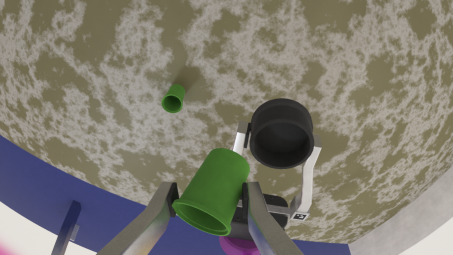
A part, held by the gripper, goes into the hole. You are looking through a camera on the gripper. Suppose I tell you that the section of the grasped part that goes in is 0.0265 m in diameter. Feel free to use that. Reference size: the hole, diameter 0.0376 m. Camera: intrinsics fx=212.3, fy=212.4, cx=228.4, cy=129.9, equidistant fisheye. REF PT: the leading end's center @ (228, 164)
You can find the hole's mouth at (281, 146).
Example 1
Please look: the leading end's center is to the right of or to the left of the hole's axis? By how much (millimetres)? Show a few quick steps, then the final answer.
Leading end at (228, 164), hole at (281, 146)
Gap along the axis ≈ 19.4 mm
Pushed straight in, it lands at (234, 143)
Its miss has a component of 48.0 px left
Scale that way ≈ 1.53 px/mm
Offset = 48.0 / 1.53 = 31.4 mm
So: 31.4 mm left
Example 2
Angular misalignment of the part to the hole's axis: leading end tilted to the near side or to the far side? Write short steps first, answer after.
Leading end at (228, 164)
30 mm back along its center line: (207, 206)
If it were straight, that would be at (217, 205)
The difference has a component of 3.6 px to the far side
At about 1.06 px/mm, that's 3.6 / 1.06 = 3.4 mm
Its tail end leans asin(3.4 / 30) = 7° that way, so its leading end points to the near side
So: near side
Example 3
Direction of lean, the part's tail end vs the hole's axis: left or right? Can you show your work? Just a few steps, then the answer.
Leading end at (228, 164)
30 mm back along its center line: (207, 206)
If it were straight, that would be at (217, 205)
The difference has a component of 11.0 px left
At about 1.95 px/mm, that's 11.0 / 1.95 = 5.6 mm
Its tail end leans asin(5.6 / 30) = 11° that way, so its leading end points right
So: left
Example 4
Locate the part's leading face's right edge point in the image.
(249, 170)
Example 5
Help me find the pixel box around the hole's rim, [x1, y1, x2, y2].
[253, 122, 310, 167]
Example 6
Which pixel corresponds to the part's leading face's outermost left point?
(208, 157)
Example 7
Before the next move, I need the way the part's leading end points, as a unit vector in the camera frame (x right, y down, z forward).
[0.37, -0.64, 0.68]
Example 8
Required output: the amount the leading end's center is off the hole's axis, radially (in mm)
31.4
